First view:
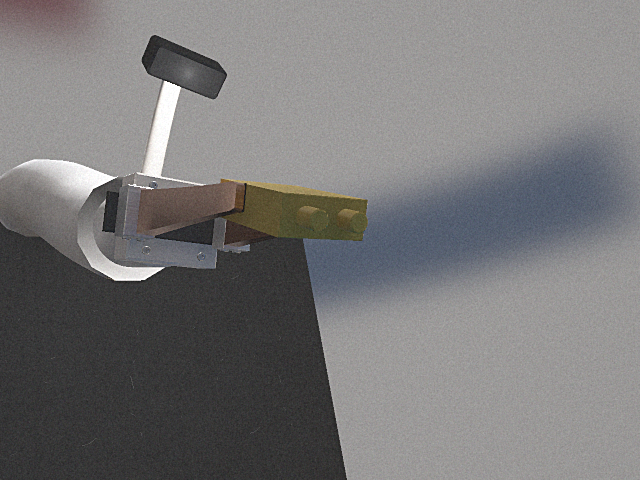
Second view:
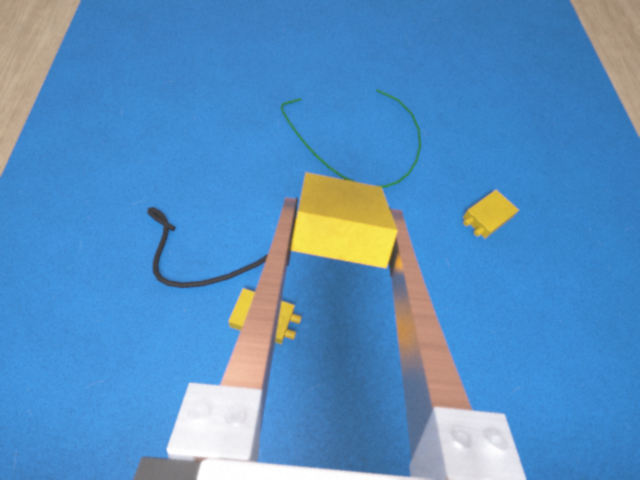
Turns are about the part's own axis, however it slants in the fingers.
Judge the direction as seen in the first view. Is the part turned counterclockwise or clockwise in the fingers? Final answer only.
Counterclockwise

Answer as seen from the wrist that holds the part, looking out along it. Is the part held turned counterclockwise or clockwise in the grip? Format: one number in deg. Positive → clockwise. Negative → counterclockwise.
5

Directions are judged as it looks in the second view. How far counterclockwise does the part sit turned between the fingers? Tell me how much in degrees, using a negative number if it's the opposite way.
-5
